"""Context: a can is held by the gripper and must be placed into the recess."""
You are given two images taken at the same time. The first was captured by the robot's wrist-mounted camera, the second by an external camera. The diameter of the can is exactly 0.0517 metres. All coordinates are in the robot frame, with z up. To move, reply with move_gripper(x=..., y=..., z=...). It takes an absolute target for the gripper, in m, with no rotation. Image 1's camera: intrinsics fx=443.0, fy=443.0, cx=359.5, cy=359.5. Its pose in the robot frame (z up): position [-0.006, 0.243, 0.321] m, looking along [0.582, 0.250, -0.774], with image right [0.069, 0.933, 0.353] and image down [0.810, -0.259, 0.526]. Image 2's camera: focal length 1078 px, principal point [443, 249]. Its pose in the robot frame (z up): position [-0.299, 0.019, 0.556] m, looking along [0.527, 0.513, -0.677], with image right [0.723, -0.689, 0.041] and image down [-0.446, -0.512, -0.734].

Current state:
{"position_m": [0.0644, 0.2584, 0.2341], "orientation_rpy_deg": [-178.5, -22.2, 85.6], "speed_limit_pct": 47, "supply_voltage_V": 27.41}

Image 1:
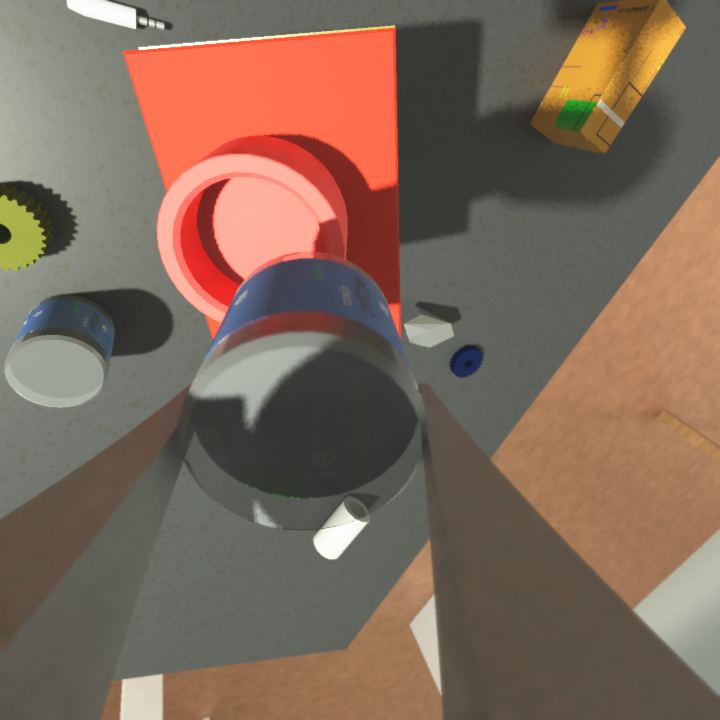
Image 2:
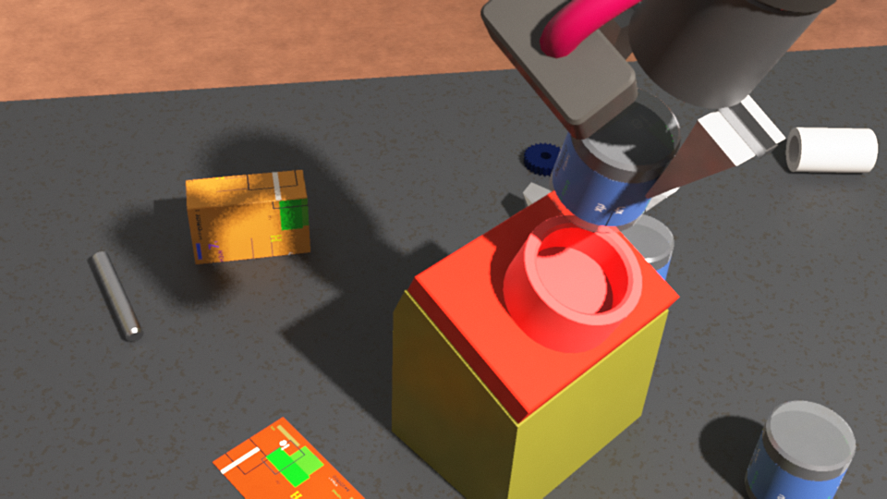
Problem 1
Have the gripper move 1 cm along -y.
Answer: move_gripper(x=0.0644, y=0.2484, z=0.2341)
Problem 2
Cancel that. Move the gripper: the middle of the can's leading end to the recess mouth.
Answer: move_gripper(x=0.0507, y=0.2487, z=0.1958)
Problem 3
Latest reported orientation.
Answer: [-178.5, -22.2, 85.6]
